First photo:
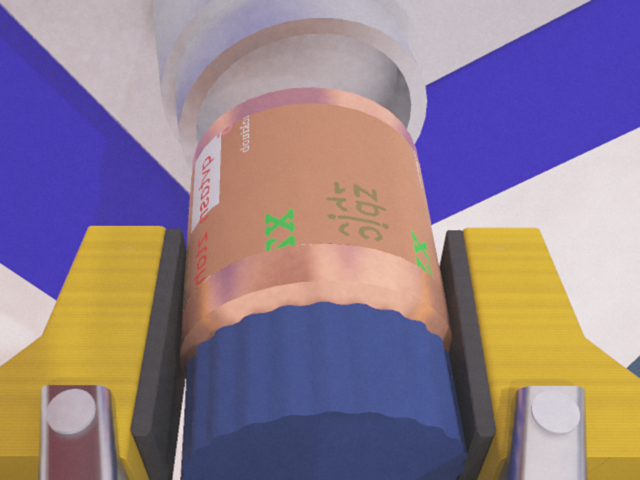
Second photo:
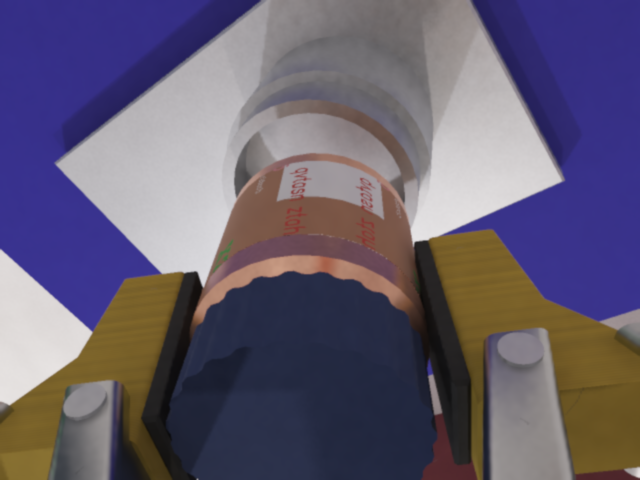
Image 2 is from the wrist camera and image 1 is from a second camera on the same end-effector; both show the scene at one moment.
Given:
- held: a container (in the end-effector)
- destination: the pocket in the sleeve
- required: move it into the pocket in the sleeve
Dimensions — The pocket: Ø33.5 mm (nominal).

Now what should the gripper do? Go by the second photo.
Tilt the container's rear end 7° left and 5° to the far side, pivoting on its leading end. Shift the container 3 mm left and 1 mm to the near side. Then push it straight in.
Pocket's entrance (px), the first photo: (305, 127)
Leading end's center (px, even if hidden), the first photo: (305, 164)
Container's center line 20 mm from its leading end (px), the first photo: (312, 277)
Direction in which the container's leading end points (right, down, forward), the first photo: [-0.06, -0.78, 0.62]
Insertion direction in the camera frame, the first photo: [-0.20, -0.74, 0.64]
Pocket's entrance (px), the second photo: (317, 195)
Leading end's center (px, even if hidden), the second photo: (319, 230)
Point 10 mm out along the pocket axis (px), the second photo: (307, 223)
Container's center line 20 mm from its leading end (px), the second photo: (313, 299)
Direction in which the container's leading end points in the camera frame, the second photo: [0.05, -0.54, 0.84]
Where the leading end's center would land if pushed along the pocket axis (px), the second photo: (328, 202)
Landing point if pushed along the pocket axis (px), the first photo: (292, 120)
